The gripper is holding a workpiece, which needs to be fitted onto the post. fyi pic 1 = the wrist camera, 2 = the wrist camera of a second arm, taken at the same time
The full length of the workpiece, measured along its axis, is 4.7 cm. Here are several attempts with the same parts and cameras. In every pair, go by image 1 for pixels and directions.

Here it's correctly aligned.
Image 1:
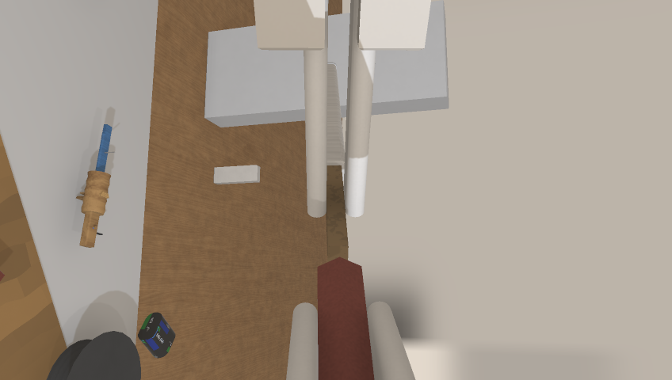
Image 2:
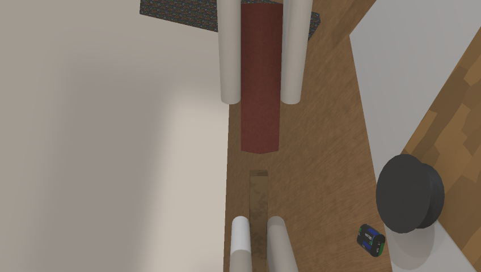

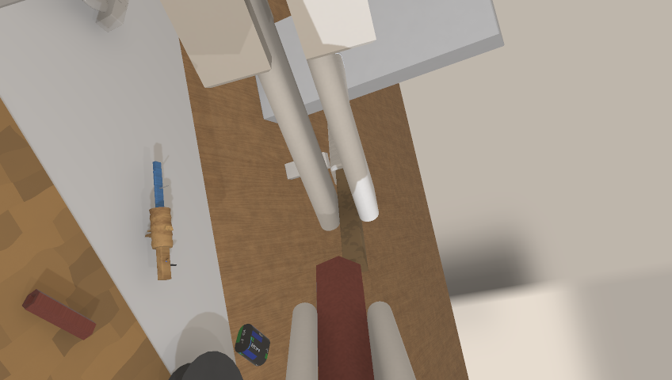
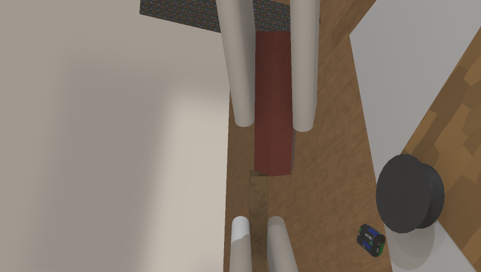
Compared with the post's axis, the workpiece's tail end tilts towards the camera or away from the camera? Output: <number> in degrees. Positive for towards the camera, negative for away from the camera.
0

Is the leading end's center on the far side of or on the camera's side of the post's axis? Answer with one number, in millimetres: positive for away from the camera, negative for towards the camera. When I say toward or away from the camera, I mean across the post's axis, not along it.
+0.9

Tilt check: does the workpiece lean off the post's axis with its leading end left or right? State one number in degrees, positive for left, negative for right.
0
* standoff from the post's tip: 1.4 mm

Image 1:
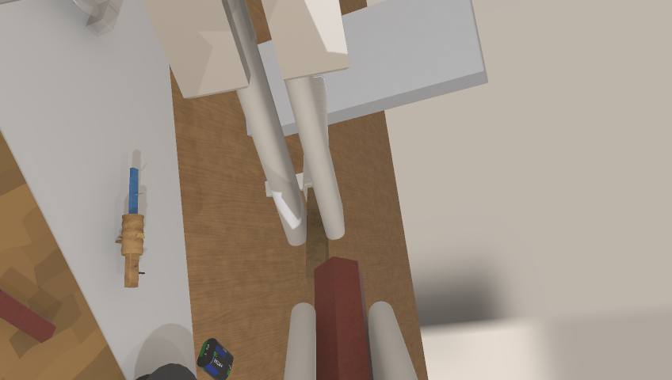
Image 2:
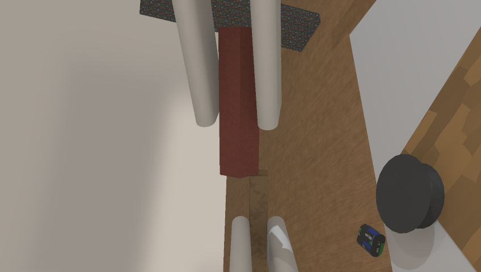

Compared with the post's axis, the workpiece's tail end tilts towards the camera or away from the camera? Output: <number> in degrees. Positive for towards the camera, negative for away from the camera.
-3

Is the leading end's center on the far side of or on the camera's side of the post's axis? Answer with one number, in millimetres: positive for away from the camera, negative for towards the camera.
-5.6

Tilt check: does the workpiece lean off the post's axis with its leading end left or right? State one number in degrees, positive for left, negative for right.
0
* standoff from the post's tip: 2.4 mm

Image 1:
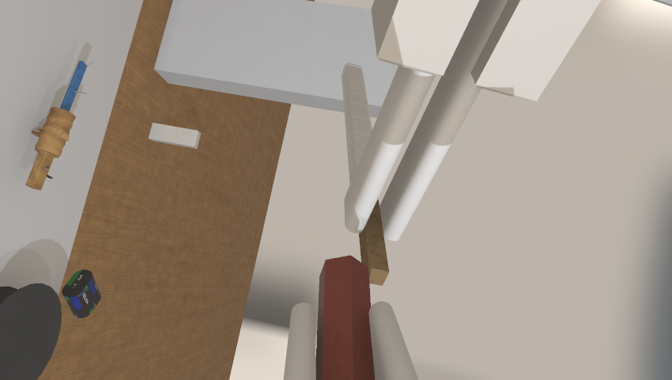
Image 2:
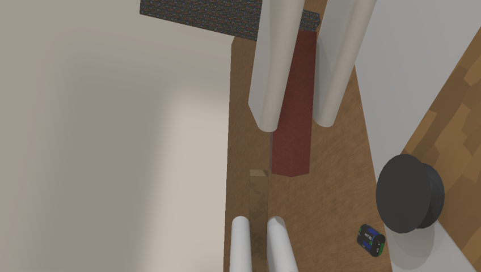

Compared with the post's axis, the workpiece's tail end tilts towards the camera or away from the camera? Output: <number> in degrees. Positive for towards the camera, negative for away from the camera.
-3

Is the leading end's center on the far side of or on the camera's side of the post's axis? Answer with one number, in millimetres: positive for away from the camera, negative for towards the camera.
-4.7

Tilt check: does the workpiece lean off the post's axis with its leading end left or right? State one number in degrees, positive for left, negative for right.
-2
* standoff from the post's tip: 1.3 mm

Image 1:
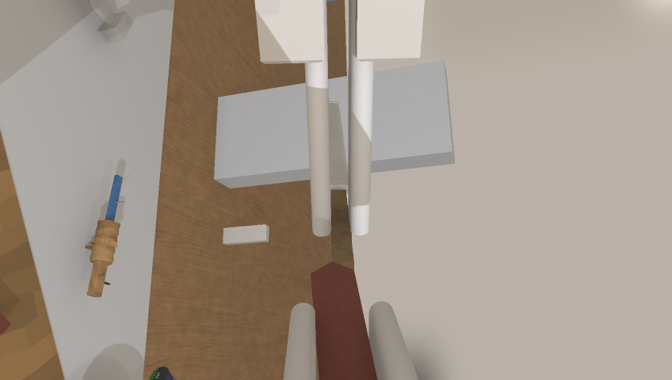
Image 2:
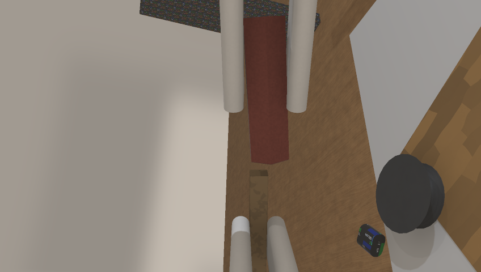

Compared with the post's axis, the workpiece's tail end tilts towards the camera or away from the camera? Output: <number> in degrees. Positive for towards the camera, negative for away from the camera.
0

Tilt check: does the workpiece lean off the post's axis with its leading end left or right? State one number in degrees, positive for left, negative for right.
+4
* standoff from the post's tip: 5.7 mm
